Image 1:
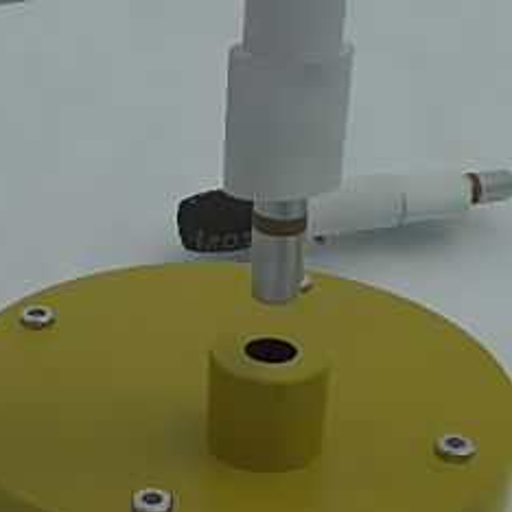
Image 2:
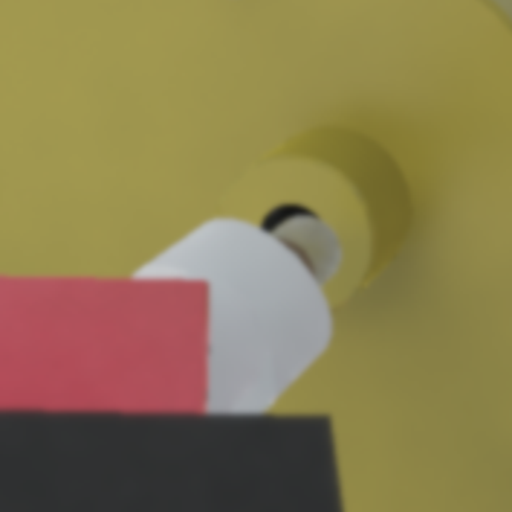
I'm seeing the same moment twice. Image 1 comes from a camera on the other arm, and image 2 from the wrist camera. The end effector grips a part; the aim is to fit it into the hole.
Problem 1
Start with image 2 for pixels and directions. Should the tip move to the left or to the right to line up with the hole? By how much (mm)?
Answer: Left, 4.7 mm
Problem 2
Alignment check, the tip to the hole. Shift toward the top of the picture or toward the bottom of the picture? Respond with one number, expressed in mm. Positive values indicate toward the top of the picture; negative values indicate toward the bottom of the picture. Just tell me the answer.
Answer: -2.1
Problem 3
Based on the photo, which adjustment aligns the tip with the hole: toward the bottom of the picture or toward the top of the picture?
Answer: Down
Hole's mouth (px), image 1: [270, 350]
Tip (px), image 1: [274, 295]
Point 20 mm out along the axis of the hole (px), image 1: [281, 200]
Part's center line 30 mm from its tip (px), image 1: [292, 36]
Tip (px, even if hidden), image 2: [309, 248]
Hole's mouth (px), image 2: [292, 238]
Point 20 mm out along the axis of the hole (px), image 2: [222, 294]
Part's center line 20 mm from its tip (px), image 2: [236, 310]
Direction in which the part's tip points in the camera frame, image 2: [0.37, -0.25, 0.89]
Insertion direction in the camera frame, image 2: [0.37, -0.25, 0.89]
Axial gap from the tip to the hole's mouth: 10.2 mm
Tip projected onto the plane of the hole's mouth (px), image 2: [341, 221]
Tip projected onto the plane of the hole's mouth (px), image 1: [269, 369]
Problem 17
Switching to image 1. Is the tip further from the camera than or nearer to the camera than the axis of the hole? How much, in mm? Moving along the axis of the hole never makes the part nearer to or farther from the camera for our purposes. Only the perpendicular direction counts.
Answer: Nearer, 5.2 mm
